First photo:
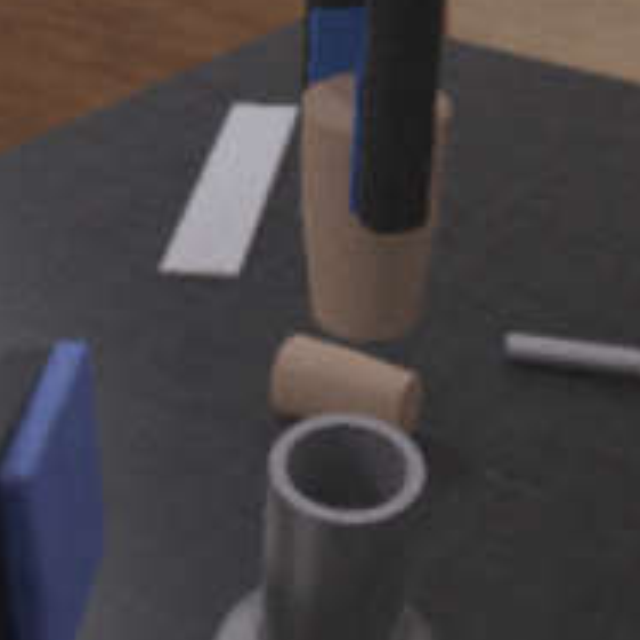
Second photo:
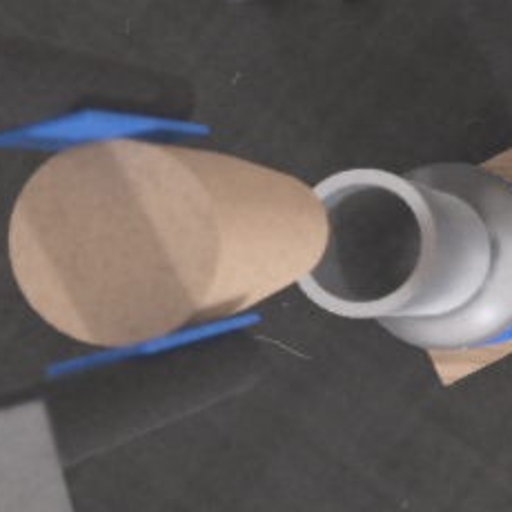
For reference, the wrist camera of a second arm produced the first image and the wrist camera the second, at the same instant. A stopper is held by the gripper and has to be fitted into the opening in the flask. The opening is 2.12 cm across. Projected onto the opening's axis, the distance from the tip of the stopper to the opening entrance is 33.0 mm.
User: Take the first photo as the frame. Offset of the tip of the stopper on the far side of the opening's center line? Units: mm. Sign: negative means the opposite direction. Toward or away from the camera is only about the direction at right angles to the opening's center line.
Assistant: 0
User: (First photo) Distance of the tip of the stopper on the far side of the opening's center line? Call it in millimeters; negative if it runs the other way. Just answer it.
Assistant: 0
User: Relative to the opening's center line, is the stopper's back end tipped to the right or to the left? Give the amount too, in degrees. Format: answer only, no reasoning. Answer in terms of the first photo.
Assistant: Left, 2.4°
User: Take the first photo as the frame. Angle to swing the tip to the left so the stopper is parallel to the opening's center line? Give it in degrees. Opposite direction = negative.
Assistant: 2.4
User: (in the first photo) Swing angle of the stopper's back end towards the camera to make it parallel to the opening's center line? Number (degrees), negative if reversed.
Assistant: 6.2
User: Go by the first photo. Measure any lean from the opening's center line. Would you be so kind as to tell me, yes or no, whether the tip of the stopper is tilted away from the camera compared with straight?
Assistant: No
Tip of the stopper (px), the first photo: [364, 312]
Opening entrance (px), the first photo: [347, 466]
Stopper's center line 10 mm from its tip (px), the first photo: [367, 257]
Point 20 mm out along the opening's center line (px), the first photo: [356, 375]
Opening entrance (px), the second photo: [362, 242]
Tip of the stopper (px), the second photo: [270, 229]
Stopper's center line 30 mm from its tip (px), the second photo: [148, 239]
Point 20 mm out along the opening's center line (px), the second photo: [312, 235]
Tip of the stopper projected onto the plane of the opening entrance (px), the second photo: [360, 242]
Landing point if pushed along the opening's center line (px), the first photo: [348, 466]
